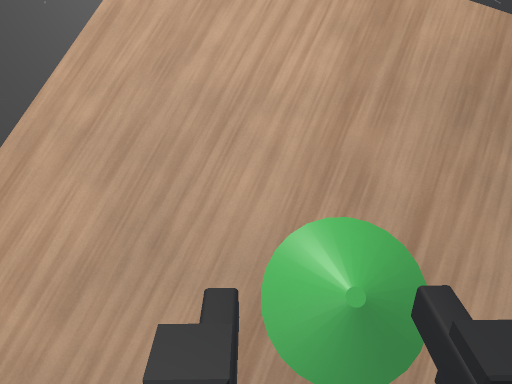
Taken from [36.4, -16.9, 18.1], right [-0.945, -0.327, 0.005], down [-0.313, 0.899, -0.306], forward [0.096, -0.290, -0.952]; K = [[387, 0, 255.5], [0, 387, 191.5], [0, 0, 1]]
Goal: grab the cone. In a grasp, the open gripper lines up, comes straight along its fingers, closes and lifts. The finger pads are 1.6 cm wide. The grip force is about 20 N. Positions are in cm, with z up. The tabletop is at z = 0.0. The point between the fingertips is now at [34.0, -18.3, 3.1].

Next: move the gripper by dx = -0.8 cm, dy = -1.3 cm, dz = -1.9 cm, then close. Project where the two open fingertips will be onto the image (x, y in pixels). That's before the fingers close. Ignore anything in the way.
[268, 280] and [419, 278]

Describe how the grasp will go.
It slips out of the fingers as they lift.

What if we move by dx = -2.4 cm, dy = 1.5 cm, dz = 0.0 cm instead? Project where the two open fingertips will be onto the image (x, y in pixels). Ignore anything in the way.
[288, 366] and [470, 363]

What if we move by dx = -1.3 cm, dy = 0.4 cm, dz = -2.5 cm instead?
[266, 323] and [418, 322]

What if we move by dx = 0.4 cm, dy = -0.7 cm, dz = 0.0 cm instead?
[236, 280] and [407, 278]
